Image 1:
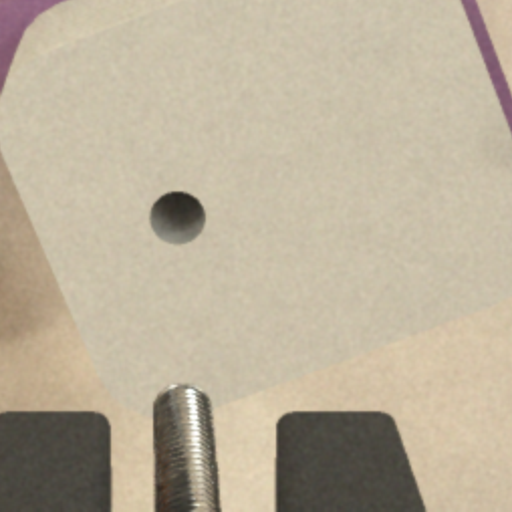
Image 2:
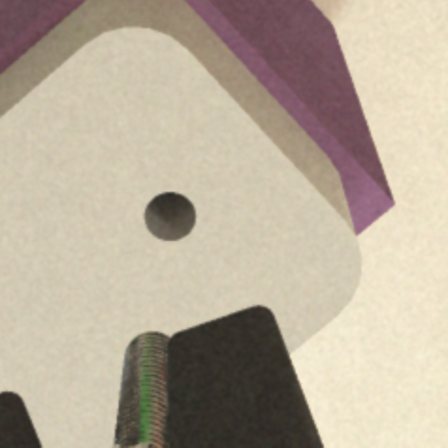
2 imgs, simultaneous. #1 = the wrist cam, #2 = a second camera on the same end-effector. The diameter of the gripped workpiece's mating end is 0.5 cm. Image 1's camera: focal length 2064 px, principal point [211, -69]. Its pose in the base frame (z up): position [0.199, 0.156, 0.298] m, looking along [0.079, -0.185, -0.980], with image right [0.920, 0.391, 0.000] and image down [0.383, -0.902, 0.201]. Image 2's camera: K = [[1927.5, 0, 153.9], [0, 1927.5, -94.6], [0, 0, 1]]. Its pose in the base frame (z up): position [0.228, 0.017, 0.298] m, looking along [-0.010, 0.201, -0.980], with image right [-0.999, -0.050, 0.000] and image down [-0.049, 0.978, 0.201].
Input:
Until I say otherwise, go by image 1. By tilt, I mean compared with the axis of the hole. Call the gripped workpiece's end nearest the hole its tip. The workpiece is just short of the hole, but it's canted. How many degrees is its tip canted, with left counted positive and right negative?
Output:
+2°
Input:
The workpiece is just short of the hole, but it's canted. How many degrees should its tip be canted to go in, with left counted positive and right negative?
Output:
-2°
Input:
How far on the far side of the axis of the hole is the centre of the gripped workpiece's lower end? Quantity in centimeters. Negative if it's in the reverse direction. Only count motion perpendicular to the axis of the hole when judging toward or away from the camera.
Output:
+0.24
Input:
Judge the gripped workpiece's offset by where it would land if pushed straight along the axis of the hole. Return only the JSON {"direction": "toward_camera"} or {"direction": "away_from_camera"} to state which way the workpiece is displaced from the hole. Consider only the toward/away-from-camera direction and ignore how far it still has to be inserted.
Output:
{"direction": "away_from_camera"}
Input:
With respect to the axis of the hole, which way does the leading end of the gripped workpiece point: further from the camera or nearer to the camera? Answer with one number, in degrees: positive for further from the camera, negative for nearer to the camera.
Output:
-1
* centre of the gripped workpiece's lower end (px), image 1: [182, 409]
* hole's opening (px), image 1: [177, 218]
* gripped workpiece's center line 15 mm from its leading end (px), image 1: [187, 498]
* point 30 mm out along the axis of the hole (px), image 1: [171, 336]
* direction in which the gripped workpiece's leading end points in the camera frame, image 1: [-0.04, -0.22, 0.98]
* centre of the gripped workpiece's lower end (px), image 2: [152, 356]
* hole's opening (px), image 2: [170, 216]
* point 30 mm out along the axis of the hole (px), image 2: [172, 334]
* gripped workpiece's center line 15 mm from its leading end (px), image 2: [145, 436]
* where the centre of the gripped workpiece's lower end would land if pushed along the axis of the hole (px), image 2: [153, 199]
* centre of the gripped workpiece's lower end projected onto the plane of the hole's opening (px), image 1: [188, 241]
